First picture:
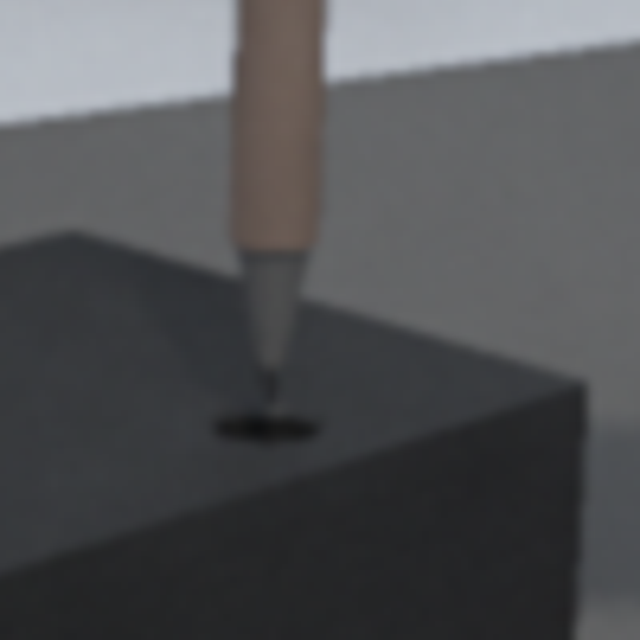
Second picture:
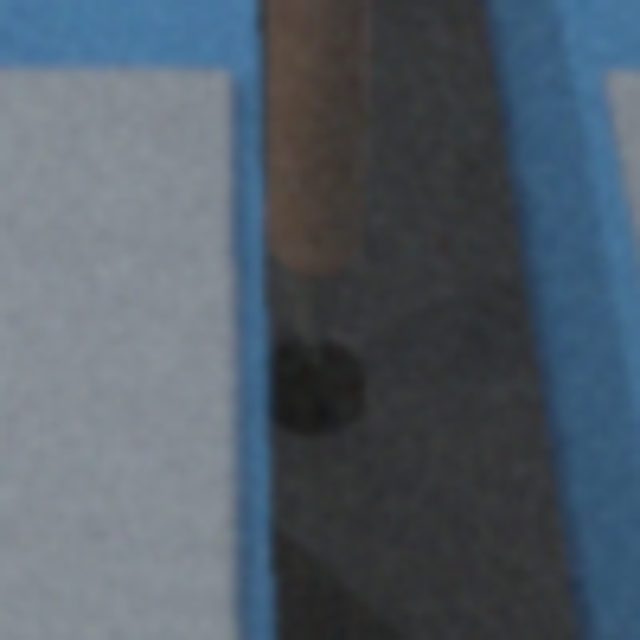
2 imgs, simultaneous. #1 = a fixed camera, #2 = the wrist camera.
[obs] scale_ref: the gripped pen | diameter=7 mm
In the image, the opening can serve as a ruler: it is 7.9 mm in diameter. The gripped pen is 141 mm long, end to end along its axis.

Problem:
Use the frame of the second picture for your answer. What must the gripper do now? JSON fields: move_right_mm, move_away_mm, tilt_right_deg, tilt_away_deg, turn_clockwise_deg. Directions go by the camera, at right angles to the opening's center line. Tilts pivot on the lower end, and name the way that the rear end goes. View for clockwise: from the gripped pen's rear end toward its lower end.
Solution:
{"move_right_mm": -0.1, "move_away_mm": 0.0, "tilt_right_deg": 0, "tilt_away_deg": 0, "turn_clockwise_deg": 0}
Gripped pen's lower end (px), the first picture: (268, 404)
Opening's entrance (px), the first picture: (267, 424)
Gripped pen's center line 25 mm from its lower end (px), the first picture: (278, 92)
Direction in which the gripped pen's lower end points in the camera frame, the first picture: [-0.09, 0.97, 0.23]
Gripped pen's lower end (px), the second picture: (313, 364)
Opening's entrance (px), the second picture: (312, 379)
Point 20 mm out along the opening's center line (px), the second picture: (316, 179)
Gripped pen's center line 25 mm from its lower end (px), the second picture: (317, 110)
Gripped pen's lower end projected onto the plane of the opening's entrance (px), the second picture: (312, 379)
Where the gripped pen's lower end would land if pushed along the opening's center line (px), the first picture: (268, 424)
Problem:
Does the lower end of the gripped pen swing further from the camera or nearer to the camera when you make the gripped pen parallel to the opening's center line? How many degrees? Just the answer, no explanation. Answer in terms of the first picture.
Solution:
0°
